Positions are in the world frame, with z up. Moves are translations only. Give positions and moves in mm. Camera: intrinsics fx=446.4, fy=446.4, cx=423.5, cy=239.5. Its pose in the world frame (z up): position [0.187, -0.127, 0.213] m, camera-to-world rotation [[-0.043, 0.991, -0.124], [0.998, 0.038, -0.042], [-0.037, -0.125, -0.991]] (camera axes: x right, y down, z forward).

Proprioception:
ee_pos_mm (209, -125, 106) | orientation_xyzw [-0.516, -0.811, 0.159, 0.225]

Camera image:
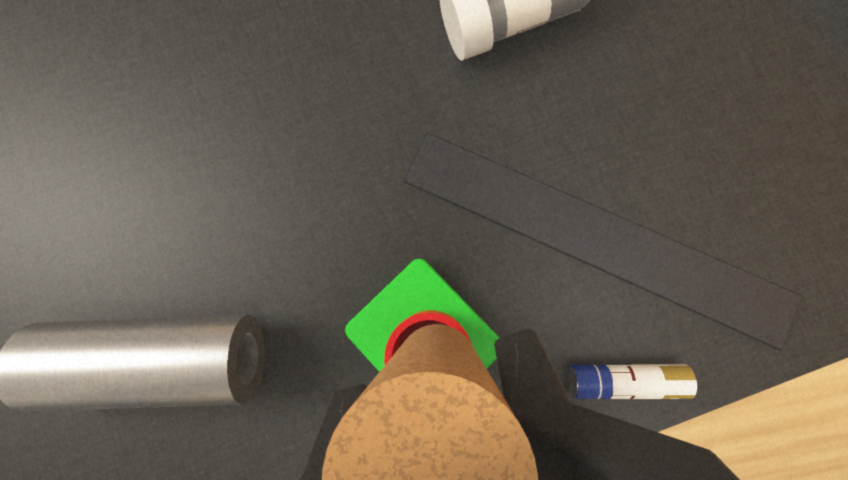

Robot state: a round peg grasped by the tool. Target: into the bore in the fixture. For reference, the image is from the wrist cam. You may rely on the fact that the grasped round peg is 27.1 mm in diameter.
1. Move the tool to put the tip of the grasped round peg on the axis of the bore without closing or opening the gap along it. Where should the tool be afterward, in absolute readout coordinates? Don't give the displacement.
(209, -128, 106)

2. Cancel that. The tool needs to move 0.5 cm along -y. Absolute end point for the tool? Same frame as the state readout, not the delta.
(209, -130, 106)
